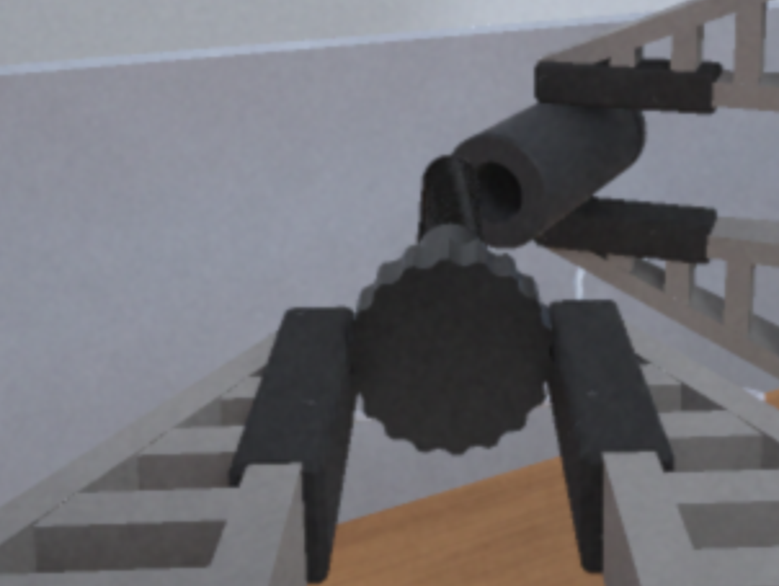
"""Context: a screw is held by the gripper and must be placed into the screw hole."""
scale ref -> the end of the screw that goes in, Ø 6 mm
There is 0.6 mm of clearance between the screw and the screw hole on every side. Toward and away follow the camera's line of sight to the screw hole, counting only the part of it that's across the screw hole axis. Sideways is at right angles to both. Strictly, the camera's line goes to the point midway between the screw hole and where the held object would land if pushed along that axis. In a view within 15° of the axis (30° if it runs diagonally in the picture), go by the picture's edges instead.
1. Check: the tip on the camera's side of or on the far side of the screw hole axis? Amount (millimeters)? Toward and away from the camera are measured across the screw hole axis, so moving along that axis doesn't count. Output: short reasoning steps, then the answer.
Tip at [449, 180], screw hole at [494, 192]
Gap along the axis ≈ 9.6 mm
Pushed straight in, it lands at [491, 156]
Its miss has a component of 16.0 px towards the camera
Scale that way ≈ 7.45 px/mm
Offset = 16.0 / 7.45 = 2.1 mm
=> camera's side, 2.1 mm
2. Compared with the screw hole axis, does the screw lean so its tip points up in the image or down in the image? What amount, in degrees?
up, 15 degrees
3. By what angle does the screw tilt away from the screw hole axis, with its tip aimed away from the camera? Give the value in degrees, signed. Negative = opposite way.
26
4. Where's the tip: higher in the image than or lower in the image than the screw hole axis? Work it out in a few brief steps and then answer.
Tip at [449, 180], screw hole at [494, 192]
Gap along the axis ≈ 9.6 mm
Pushed straight in, it lands at [491, 156]
Its miss has a component of 32.2 px up in the image
Scale that way ≈ 8.85 px/mm
Offset = 32.2 / 8.85 = 3.6 mm
=> higher
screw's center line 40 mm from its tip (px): [451, 339]
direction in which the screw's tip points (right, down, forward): [-0.04, -0.18, 0.98]
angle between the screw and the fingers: 0 degrees
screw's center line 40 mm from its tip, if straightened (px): [186, 326]
